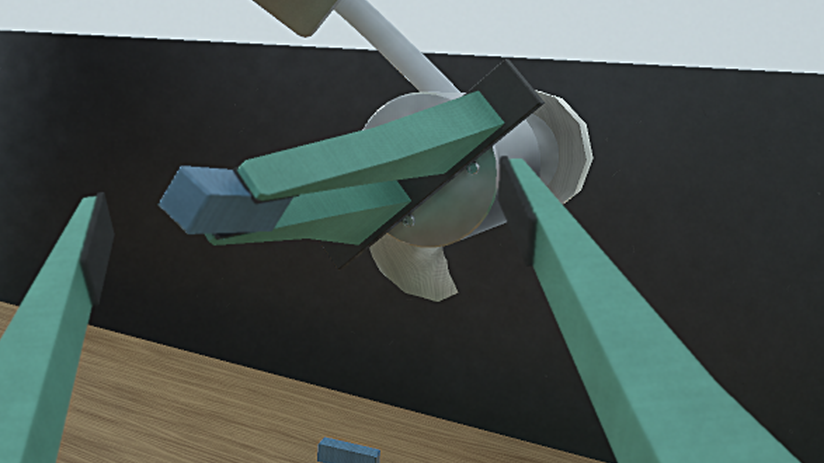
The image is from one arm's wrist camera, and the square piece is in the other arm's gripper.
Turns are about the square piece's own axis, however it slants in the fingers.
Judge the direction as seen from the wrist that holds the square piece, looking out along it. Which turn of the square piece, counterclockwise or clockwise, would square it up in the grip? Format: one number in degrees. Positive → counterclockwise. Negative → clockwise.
+17
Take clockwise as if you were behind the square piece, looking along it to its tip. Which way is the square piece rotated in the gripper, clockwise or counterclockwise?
Clockwise
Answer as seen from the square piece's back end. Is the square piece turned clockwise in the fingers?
Yes
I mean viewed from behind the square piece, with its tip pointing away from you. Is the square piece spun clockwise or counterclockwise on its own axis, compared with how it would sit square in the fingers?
Clockwise
